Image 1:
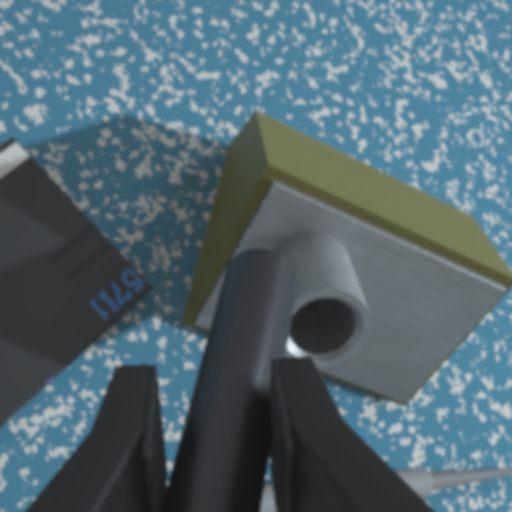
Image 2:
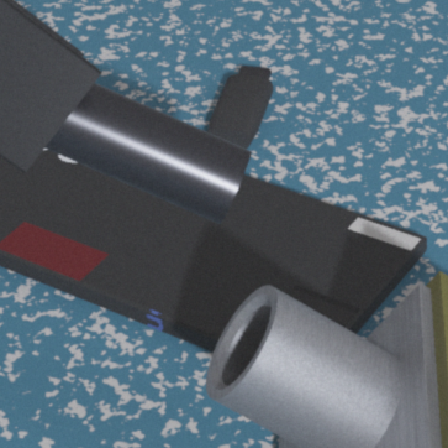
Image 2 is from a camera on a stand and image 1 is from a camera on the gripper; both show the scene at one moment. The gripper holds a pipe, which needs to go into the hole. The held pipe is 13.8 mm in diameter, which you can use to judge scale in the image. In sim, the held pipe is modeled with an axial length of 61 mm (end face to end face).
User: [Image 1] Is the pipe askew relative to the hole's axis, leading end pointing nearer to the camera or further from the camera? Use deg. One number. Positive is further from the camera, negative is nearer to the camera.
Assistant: -5.1
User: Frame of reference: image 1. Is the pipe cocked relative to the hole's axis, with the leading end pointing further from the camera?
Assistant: No
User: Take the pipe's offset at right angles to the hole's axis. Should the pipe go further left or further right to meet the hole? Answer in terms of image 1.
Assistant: right
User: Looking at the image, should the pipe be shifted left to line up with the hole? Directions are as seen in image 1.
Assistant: No
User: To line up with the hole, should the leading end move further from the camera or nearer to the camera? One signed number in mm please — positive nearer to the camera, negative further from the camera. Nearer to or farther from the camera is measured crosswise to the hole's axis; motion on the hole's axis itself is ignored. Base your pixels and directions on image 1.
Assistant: -23.3
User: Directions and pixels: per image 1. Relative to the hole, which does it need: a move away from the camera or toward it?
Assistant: away
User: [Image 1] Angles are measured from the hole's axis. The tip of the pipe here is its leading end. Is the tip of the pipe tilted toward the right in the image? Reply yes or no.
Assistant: yes
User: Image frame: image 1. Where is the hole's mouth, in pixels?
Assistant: (322, 330)
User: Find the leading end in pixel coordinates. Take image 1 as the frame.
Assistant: (261, 278)
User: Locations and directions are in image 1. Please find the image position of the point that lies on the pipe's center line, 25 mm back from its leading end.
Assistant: (240, 373)
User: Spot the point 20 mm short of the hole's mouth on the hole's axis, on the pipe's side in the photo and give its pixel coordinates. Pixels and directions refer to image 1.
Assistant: (338, 389)
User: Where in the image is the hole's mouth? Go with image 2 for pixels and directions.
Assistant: (241, 341)
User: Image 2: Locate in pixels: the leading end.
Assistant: (235, 187)
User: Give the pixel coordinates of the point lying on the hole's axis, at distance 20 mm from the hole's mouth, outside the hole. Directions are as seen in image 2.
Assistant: (140, 285)
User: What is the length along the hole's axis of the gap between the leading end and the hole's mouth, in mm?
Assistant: 10.4 mm
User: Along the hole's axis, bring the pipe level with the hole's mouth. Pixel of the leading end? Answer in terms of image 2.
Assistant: (284, 216)
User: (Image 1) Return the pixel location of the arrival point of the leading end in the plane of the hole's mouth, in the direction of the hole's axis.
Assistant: (256, 250)
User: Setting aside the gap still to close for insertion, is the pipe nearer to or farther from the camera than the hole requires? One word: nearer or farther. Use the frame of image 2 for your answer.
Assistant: farther
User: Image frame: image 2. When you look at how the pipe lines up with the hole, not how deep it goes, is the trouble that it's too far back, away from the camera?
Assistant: Yes
